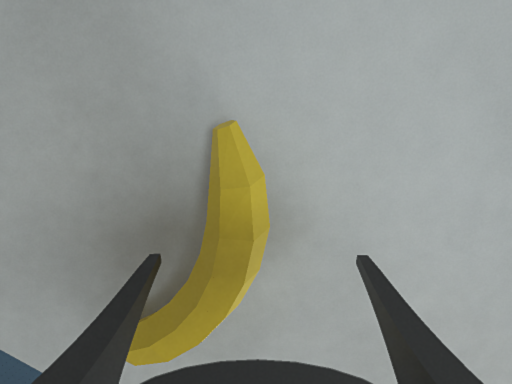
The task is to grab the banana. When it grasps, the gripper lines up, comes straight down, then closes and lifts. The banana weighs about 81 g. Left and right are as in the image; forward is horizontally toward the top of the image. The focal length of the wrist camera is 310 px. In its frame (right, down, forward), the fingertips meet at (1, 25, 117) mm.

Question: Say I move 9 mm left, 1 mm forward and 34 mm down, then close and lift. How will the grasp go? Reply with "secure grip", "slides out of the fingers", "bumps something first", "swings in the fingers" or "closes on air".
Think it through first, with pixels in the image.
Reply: Open fingertips: (162, 210) and (317, 210)
Their height above the table: 9 mm
Way in: clear.
The fingers overlap it by 16 mm from their tips.
Width at the pads: 28 mm
Once gripped, the pads press on it about 5° from head-on.
Weight: about 81 g
Center of mass: (199, 284), 49 mm horizontally from the middle of where it's gripped
The pads can hold that.
Answer: secure grip
